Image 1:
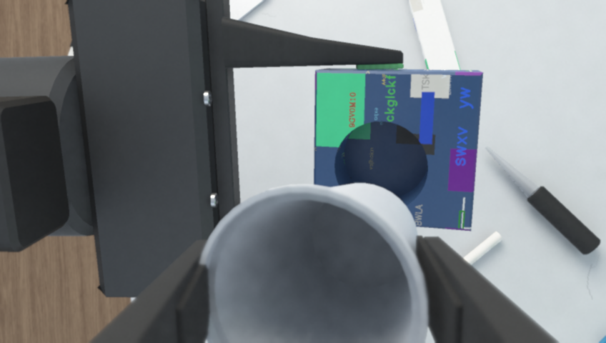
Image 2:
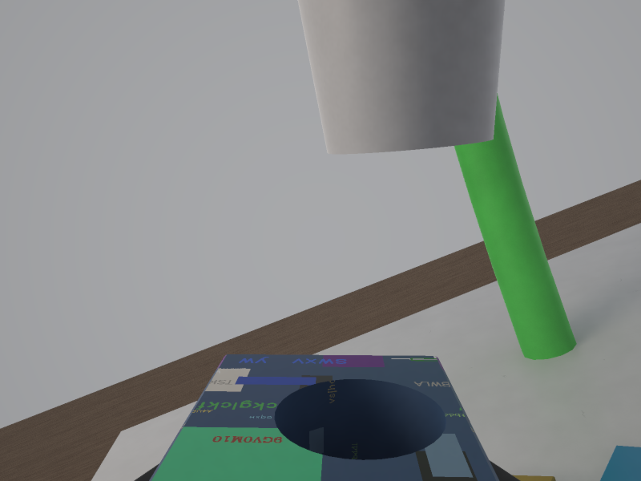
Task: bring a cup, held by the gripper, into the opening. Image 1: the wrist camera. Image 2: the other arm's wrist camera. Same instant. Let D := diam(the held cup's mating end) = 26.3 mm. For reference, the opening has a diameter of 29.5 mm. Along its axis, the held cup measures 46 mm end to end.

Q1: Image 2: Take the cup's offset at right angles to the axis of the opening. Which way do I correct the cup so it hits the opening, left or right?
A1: left
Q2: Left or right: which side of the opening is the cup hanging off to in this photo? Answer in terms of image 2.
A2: right
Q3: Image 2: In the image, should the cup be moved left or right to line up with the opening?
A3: Left
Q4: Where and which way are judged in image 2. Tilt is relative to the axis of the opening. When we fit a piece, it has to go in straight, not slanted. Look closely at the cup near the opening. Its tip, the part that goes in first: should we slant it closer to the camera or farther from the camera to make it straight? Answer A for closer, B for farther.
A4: A
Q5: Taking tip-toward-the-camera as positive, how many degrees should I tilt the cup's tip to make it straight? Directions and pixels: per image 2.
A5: 4 degrees
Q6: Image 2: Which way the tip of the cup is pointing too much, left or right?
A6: It points too much to the right.
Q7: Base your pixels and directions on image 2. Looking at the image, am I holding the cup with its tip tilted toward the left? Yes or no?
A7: No
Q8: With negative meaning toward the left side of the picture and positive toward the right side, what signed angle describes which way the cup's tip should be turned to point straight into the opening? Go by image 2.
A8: -4°
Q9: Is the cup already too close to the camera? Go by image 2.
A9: No
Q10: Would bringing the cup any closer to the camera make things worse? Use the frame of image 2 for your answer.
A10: No
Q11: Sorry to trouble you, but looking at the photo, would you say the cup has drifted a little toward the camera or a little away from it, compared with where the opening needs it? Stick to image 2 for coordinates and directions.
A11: away
